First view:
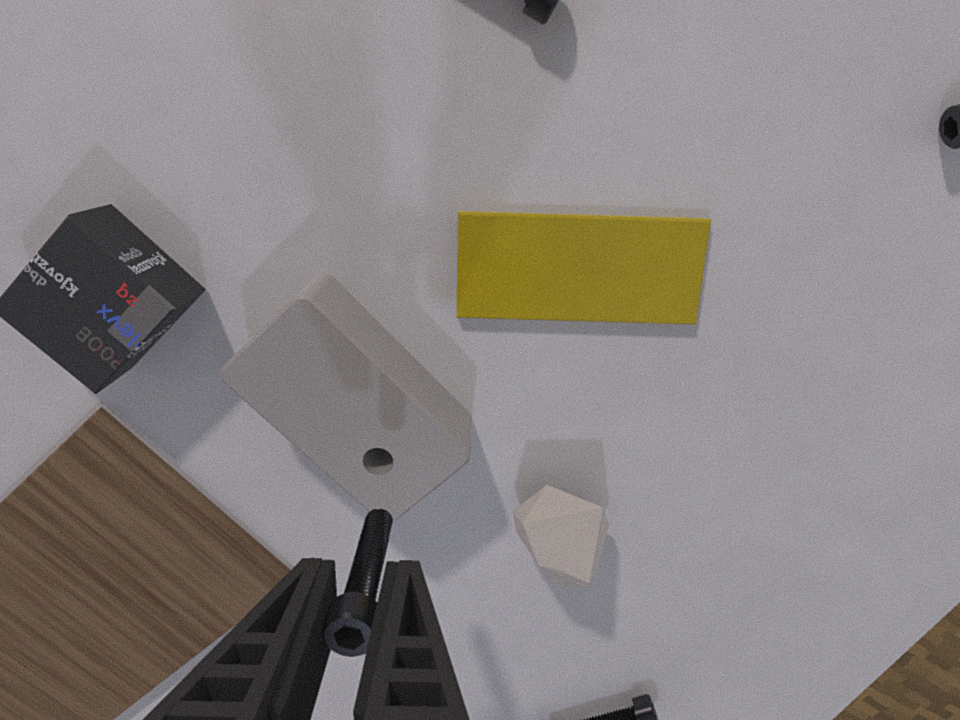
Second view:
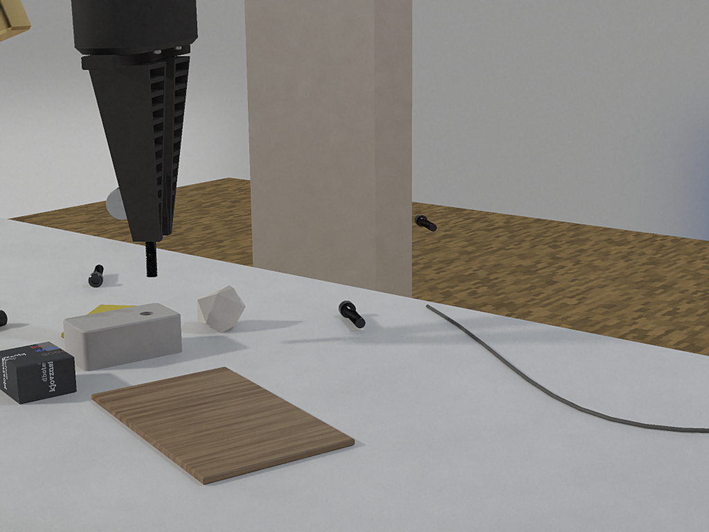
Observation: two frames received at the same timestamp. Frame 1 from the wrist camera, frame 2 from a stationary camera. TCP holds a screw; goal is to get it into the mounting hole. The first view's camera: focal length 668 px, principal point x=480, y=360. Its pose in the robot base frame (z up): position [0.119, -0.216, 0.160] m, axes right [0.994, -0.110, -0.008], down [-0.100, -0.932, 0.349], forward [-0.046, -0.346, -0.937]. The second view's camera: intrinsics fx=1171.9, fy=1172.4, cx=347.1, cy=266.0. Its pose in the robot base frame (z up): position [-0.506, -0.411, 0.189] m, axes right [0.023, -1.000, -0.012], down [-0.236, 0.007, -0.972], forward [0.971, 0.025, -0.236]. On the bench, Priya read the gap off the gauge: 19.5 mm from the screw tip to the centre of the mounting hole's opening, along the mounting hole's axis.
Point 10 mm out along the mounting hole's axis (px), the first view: x=371, y=483
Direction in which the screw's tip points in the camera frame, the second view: [0.00, 0.97, 0.24]

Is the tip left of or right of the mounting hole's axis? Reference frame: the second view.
Right

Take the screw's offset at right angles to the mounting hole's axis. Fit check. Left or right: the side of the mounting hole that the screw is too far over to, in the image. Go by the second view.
Right
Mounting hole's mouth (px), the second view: x=146, y=313
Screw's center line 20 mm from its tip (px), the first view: x=363, y=583
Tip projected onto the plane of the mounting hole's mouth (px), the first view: x=391, y=472
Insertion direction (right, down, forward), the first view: [0.01, -0.35, 0.94]
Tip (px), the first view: x=379, y=519
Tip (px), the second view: x=152, y=276

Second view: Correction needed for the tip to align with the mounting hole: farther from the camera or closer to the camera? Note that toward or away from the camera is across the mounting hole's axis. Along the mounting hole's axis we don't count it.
Closer
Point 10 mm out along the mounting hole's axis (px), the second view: x=145, y=295
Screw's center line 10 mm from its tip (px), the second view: x=151, y=257
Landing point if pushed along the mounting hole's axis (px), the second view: x=154, y=312
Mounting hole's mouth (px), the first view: x=378, y=461
